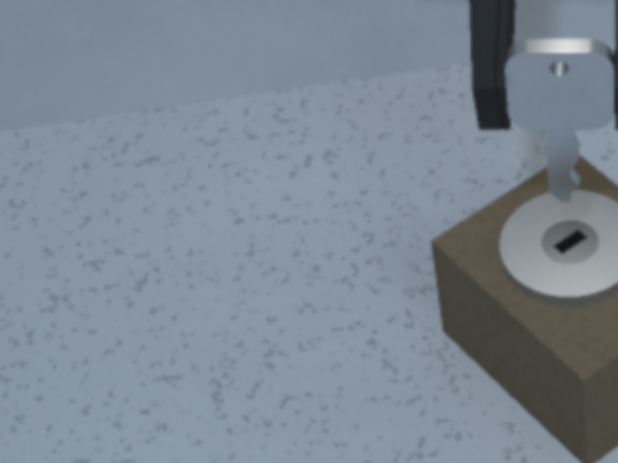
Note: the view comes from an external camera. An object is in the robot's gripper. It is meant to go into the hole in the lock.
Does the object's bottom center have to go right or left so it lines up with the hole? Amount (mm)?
Right, 1 mm
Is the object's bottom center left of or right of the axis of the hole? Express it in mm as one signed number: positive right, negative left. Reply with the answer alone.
-1
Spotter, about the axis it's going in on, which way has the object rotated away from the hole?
Clockwise
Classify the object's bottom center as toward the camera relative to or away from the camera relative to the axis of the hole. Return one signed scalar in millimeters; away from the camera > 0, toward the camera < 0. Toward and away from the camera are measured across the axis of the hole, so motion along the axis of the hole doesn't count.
1
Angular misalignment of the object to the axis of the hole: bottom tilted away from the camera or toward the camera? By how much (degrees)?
Away, 0.1 degrees
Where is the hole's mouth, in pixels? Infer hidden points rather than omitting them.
[570, 241]
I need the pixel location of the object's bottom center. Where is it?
[565, 196]
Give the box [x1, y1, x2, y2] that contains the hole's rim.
[552, 229, 587, 254]
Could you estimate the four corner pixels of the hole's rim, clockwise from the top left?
[552, 246], [578, 229], [587, 237], [562, 254]
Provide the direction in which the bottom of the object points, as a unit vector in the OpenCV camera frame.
[0.04, 0.63, 0.78]
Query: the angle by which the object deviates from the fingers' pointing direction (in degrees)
73.8 degrees
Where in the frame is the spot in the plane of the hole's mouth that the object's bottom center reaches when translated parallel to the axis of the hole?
[567, 239]
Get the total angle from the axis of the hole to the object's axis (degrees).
0.1 degrees
